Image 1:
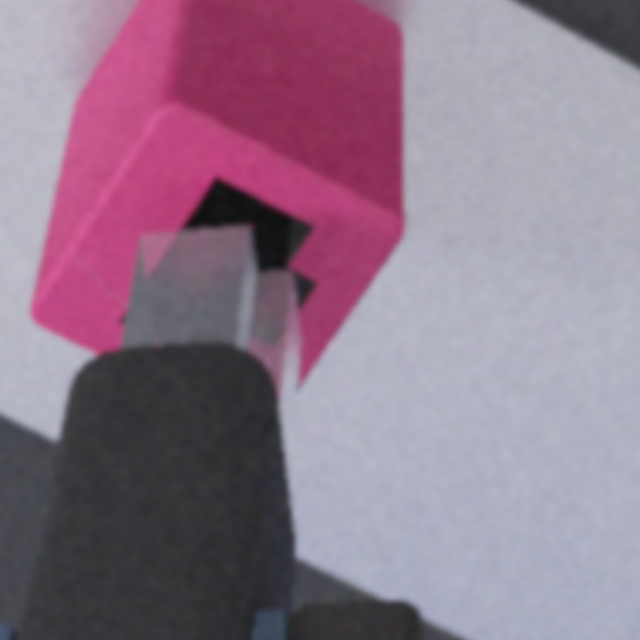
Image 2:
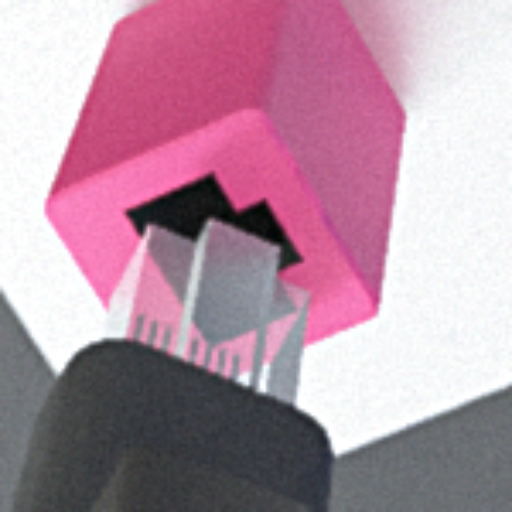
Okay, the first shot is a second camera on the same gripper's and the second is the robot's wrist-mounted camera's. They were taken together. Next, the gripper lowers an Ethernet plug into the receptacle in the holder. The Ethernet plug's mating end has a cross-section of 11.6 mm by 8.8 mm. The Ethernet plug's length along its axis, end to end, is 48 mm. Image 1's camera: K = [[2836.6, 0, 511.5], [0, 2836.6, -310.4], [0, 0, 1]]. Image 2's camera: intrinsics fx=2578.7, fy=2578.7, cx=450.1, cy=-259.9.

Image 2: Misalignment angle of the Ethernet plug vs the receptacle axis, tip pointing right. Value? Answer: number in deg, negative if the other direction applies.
-2

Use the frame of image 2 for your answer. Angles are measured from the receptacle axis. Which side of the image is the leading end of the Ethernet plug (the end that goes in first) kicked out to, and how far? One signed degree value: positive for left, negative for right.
2°

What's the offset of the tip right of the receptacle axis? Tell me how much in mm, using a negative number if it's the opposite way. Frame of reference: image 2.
+0.5

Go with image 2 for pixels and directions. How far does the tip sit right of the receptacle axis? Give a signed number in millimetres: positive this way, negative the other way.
+0.5

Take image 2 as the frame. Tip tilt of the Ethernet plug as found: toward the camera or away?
As found, the tip is tilted 2° toward the camera.

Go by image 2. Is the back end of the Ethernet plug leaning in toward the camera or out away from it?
away

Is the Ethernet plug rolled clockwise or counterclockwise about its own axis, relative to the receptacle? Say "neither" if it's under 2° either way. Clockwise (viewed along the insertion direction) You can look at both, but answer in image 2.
Counterclockwise

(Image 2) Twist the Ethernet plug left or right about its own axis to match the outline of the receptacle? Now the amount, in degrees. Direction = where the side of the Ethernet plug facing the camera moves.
36° right

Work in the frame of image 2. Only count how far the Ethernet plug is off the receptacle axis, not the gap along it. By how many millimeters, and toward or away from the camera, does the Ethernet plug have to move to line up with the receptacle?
0.6 mm toward the camera.

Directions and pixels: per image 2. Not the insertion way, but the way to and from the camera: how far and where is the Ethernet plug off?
0.6 mm too far from the camera
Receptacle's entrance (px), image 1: (216, 274)
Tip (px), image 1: (206, 308)
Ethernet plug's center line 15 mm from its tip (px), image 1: (184, 468)
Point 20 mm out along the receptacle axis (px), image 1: (195, 471)
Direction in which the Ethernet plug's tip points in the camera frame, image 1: [-0.02, -0.39, 0.92]
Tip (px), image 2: (211, 293)
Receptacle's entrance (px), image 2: (211, 261)
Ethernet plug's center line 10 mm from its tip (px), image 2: (193, 387)
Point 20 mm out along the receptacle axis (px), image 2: (164, 441)
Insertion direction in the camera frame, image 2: [0.05, -0.35, 0.93]
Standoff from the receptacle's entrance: 2.7 mm
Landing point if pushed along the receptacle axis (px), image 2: (216, 271)
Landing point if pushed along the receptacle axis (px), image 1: (209, 284)
